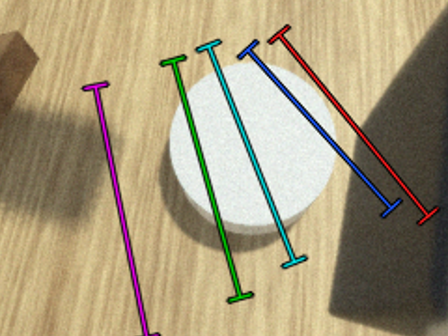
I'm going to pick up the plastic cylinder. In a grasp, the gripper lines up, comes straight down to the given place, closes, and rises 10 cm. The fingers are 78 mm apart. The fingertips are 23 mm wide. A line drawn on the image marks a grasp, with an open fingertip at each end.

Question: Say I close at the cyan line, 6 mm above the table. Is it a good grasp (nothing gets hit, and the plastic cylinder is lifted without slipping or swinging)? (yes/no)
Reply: yes
